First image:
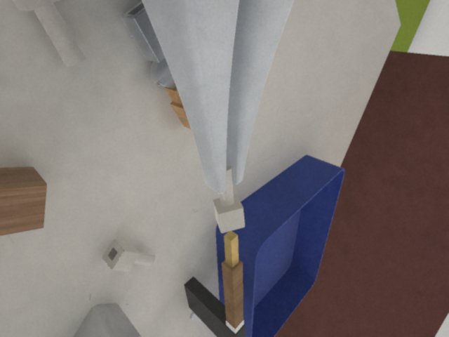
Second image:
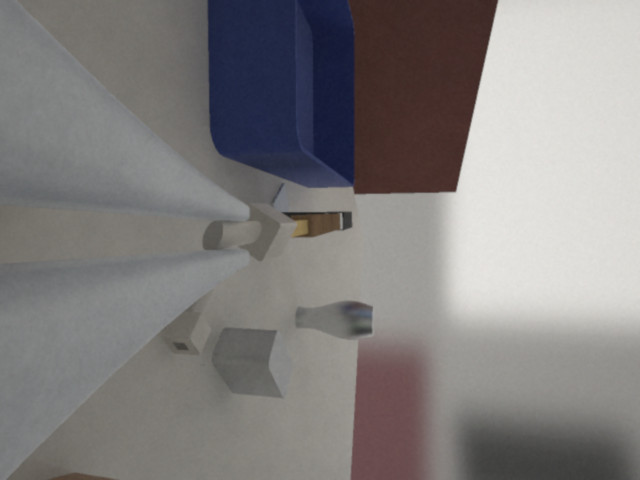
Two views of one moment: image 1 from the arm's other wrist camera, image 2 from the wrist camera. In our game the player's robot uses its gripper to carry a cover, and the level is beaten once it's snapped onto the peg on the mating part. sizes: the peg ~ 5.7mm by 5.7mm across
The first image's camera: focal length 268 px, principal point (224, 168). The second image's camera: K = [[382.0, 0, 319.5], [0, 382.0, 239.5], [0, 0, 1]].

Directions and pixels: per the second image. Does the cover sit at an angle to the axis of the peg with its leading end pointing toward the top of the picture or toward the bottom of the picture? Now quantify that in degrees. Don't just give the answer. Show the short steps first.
Leading end at (272, 230)
30 mm back along its center line: (223, 235)
If it were straight, that would be at (234, 236)
The difference has a component of 2.9 px toward the top of the picture
At about 3.82 px/mm, that's 2.9 / 3.82 = 0.8 mm
Its back end leans asin(0.8 / 30) = 2° that way, so its leading end points toward the bottom of the picture
Answer: 2° down
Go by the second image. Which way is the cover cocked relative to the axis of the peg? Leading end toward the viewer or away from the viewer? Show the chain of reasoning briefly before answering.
If it were straight, the cover would be seen about 20° from end-on
It's seen about 26° from end-on
Its back end leans 26 - 20 = 6° away from the viewer, so its leading end points toward the viewer
Answer: toward
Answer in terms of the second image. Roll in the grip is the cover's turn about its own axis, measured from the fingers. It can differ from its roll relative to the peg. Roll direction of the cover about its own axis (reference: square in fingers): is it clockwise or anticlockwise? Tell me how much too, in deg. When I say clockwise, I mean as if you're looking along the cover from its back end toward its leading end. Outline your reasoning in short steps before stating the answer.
Across its leading end, its midline runs from (263, 247) to (282, 212)
Square in the fingers, that would run from (273, 250) to (272, 210)
So it's rolled about 31° clockwise
Answer: 31° clockwise
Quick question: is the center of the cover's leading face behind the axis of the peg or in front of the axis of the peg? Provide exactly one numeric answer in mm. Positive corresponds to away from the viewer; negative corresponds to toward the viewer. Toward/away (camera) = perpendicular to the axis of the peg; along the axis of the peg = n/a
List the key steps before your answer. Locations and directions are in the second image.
The second image: leading end at (272, 230), peg at (283, 229)
The first image: leading end at (230, 222), peg at (230, 235)
Let g be the gap along the axis, d the offset away from the second image's camera, and s the offset downward in the second image
s ≈ -0.3 mm
In the second image it looks 3.5 mm out along the axis: 0.31 g + 0.95 d = 3.5
In the first image it looks 7.0 mm out along the axis: 0.66 g + 0.44 d - 0.6 s = 7.0
Solving: g = 10.1 mm, d = 0.4 mm
Answer: 0.4
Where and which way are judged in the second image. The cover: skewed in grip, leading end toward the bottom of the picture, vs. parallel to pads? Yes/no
no
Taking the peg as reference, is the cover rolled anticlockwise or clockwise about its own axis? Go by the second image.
clockwise
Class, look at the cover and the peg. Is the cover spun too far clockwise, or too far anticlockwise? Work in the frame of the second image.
clockwise
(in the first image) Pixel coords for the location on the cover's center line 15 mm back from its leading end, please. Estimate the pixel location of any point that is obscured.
(227, 201)
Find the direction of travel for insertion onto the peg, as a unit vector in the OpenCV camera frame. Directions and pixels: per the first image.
[0.04, 0.82, 0.56]
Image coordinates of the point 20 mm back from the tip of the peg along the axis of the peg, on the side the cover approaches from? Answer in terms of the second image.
(263, 232)
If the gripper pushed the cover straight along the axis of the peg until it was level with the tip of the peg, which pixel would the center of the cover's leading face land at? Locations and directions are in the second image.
(282, 228)
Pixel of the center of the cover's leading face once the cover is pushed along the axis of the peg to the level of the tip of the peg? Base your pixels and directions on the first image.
(230, 234)
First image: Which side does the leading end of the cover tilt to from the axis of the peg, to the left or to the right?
right
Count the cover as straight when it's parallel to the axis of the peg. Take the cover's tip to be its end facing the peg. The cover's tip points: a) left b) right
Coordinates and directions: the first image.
b
